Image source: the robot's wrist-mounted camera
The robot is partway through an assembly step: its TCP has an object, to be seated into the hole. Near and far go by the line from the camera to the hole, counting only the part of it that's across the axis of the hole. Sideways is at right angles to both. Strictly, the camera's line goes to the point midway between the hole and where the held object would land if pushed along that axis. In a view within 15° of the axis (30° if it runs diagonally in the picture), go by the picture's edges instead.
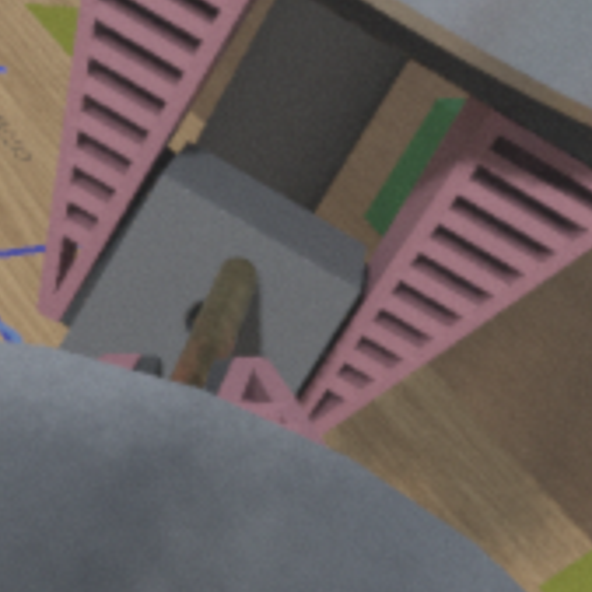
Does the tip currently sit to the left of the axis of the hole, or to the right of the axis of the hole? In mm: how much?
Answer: 1 mm right
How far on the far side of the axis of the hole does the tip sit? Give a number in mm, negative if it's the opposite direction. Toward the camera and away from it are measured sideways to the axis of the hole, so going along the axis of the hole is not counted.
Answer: -8
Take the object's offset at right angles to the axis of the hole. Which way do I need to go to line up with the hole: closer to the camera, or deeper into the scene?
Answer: Deeper into the scene.
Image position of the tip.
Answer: [237, 276]
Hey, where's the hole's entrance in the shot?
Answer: [210, 327]
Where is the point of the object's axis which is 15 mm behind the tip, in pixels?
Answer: [217, 325]
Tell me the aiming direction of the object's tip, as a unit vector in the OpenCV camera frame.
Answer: [0.01, -0.14, 0.99]
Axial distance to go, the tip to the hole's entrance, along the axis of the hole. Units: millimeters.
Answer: 1 mm
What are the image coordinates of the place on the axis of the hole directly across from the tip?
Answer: [209, 329]
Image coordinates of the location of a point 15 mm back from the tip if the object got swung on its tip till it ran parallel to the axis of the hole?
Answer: [217, 325]
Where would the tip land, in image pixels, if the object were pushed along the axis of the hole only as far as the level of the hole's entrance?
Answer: [238, 274]
